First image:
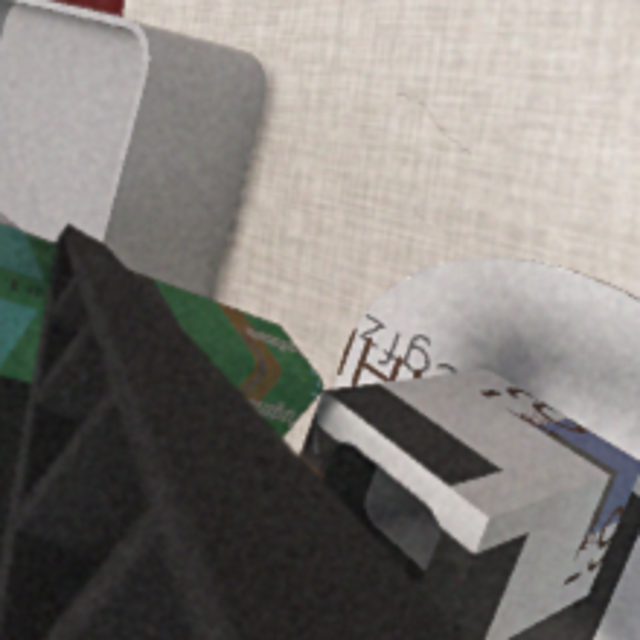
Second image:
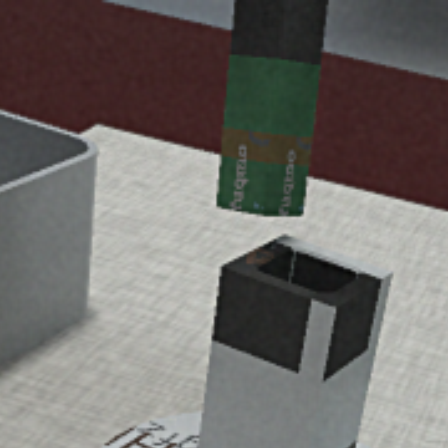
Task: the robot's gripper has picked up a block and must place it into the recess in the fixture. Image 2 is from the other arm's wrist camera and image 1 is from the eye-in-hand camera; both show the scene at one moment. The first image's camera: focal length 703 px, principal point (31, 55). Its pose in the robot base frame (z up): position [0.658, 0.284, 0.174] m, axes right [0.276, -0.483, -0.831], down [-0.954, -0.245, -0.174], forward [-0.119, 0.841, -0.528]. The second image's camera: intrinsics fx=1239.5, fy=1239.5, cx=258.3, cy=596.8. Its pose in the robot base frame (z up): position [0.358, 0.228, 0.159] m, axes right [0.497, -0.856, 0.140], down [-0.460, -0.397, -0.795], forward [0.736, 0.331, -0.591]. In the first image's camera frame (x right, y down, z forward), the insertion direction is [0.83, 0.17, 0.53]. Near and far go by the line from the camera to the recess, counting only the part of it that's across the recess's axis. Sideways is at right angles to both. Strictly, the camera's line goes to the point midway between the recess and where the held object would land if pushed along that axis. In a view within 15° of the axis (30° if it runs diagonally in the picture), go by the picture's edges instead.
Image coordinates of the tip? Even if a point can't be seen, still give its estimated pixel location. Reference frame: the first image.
(277, 382)

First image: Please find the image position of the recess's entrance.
(367, 525)

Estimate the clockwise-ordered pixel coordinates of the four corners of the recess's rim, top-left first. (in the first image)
(337, 433), (443, 520), (401, 628), (302, 528)

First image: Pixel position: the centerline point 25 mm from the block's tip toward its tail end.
(171, 349)

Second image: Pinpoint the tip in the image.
(259, 212)

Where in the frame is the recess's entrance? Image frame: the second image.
(308, 269)

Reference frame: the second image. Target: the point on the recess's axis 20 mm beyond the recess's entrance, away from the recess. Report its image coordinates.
(325, 175)

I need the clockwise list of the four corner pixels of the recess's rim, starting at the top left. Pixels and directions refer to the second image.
(251, 267), (292, 245), (364, 271), (326, 294)

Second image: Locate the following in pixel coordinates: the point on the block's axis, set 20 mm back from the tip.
(269, 116)

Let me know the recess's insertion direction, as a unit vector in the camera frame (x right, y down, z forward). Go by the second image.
[-0.14, 0.79, 0.59]

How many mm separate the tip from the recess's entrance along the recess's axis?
3.9 mm

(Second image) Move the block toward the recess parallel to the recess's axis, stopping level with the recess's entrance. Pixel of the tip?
(257, 229)

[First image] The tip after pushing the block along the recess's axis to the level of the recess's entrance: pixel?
(291, 381)

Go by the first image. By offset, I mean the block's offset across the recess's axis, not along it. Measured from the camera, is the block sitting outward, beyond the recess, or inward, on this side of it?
Outward

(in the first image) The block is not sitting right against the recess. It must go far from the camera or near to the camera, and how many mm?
Near to the camera, by 5.0 mm.

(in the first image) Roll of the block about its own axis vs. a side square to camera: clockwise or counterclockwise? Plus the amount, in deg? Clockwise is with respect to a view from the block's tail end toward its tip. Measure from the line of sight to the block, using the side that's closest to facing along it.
35° clockwise

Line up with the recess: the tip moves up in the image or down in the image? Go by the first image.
down

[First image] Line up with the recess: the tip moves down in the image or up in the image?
down

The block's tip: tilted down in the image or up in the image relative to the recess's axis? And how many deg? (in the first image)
15° down

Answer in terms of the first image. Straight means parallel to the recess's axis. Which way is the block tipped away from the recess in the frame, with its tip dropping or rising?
dropping

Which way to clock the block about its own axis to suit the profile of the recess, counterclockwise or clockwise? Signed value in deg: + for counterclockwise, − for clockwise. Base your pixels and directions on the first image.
13

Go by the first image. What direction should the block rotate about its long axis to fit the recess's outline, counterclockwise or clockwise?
counterclockwise
